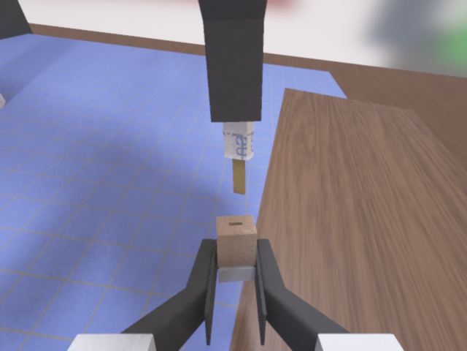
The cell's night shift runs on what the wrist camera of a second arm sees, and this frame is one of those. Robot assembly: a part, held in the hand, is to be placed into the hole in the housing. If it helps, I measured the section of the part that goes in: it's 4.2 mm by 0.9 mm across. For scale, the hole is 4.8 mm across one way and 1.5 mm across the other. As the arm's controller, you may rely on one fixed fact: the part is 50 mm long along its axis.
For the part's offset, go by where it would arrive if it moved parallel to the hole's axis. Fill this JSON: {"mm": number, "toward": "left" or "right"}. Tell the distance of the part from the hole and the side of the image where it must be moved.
{"mm": 1, "toward": "left"}
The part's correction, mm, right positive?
-1 mm
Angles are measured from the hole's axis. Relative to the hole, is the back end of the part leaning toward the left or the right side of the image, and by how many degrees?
Toward the left side, 2 degrees
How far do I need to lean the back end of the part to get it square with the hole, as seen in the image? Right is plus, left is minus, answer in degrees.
2°
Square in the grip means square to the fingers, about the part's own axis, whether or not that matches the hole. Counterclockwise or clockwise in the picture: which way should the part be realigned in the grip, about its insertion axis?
counterclockwise
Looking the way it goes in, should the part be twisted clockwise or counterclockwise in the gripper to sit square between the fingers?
It should be twisted counterclockwise in the gripper.
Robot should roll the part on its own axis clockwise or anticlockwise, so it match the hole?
anticlockwise
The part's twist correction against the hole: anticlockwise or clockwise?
The twist correction is anticlockwise.
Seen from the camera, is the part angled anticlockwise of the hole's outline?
No
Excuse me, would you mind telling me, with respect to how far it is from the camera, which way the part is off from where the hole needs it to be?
Too far from the camera
